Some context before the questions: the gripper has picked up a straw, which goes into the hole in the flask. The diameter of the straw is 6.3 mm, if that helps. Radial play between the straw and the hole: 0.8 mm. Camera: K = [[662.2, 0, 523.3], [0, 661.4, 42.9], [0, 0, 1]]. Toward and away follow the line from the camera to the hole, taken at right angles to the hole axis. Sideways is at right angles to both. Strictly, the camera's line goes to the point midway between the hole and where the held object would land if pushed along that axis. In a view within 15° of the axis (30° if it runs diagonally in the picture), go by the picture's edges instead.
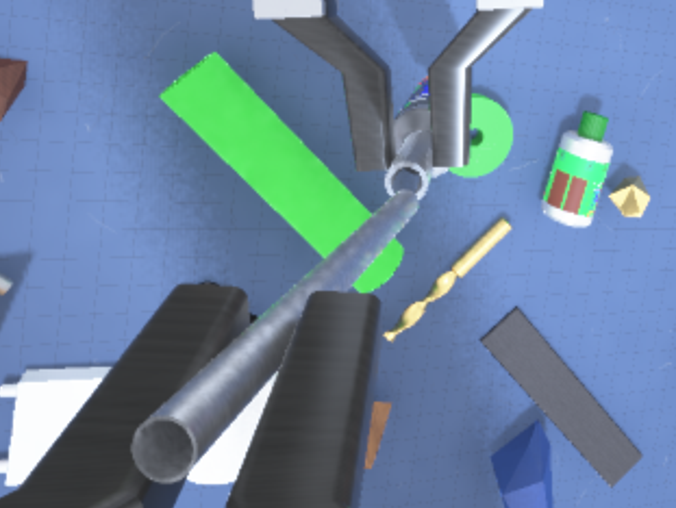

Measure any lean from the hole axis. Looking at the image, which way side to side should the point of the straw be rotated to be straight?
Left
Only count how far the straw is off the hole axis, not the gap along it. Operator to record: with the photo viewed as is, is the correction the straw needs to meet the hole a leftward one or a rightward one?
Leftward
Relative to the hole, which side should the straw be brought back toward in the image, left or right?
Left
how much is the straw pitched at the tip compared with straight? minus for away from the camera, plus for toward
-3.7°
